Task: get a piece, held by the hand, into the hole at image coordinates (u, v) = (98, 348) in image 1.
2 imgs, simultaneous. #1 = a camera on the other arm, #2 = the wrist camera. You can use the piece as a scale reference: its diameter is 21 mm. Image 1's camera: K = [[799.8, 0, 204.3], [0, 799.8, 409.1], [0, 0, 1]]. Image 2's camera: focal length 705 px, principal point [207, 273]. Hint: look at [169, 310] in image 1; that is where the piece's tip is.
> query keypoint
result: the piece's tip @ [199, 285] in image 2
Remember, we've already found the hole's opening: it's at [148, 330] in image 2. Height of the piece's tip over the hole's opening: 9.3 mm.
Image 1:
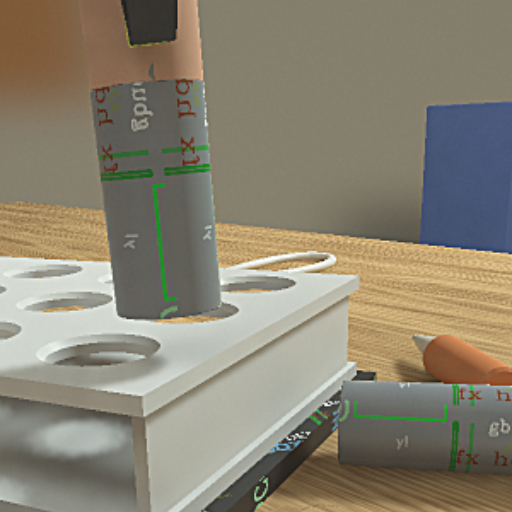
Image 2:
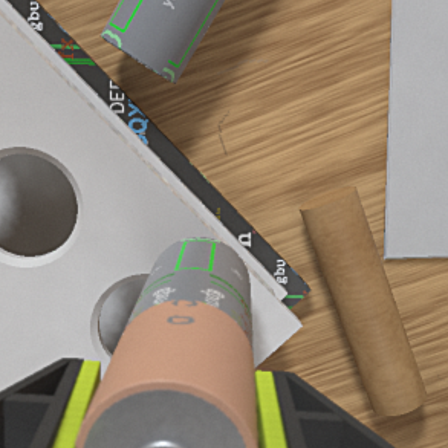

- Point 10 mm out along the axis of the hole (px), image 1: [94, 302]
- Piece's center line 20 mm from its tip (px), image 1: [159, 207]
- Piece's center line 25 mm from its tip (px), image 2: [191, 327]
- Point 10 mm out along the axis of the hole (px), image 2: [144, 345]
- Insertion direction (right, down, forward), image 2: [-0.01, -0.24, 0.97]
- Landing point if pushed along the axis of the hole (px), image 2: [199, 274]
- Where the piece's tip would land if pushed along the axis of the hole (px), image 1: [171, 355]

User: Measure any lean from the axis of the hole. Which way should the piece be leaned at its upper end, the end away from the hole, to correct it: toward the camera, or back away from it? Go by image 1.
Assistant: Toward the camera

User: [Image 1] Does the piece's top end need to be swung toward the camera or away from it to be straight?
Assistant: The top end needs to be swung toward the camera.

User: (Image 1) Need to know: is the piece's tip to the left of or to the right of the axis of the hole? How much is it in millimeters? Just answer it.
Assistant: 15 mm right

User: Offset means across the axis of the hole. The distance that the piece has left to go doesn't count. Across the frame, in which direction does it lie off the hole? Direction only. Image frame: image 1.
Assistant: right

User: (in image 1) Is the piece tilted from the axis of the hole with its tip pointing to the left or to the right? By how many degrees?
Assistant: 3 degrees right

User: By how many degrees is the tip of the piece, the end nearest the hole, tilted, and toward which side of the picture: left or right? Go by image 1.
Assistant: 3° to the right

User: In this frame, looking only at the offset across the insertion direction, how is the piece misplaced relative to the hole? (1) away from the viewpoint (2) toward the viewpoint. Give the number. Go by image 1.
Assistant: 2

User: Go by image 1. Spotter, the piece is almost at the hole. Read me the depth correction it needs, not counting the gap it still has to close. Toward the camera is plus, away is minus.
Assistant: -9 mm
